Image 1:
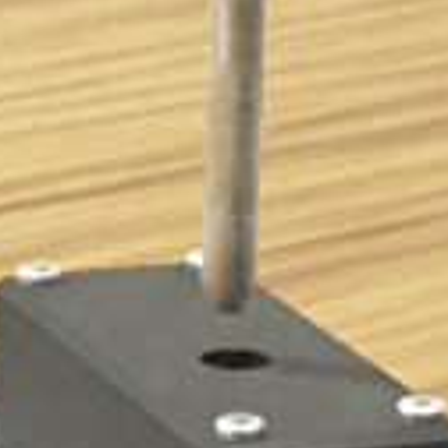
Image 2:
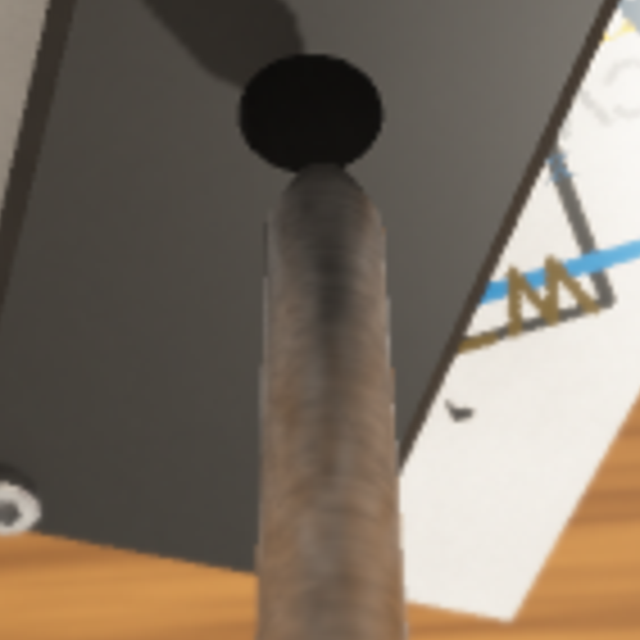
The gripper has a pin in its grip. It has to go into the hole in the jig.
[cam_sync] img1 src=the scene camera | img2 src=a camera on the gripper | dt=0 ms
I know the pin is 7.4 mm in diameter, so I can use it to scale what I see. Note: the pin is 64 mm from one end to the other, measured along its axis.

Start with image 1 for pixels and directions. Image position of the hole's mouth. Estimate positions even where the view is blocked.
(235, 359)
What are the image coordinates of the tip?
(227, 309)
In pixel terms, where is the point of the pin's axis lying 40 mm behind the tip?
(238, 19)
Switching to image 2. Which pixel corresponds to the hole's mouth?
(310, 115)
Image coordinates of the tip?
(323, 188)
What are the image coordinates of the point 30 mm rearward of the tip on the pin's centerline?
(329, 536)
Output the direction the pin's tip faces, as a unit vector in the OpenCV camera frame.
[0.00, -0.61, 0.79]
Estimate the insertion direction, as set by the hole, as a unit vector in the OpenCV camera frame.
[0.00, -0.61, 0.79]
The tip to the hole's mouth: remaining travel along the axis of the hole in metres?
0.007 m
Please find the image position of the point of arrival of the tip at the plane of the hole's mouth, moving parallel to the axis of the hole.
(322, 128)
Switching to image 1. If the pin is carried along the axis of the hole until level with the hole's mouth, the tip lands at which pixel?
(226, 358)
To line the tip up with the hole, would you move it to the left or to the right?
right
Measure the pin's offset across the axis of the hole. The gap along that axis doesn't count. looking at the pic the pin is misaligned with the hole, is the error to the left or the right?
to the left
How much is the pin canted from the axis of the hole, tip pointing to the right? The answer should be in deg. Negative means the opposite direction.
0
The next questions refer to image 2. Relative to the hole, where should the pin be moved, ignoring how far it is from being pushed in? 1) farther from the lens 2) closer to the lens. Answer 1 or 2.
2
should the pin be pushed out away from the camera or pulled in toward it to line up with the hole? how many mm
pulled in toward the camera, 1 mm
